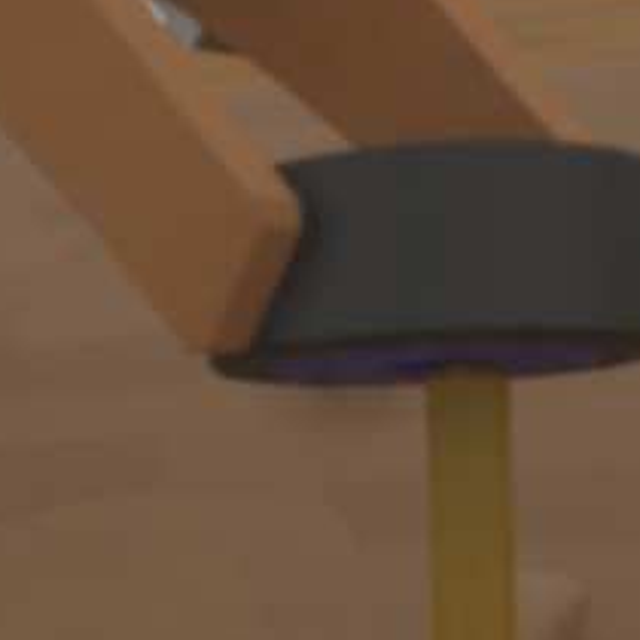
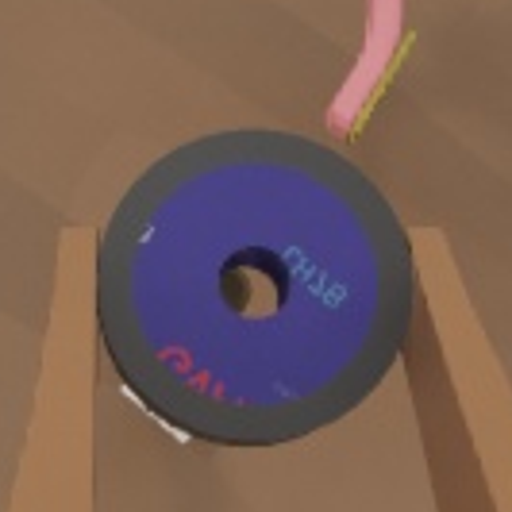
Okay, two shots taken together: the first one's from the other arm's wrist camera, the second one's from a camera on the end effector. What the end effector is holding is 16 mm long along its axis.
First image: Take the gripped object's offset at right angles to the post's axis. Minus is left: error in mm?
-3 mm
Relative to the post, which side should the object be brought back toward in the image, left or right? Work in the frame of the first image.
Right
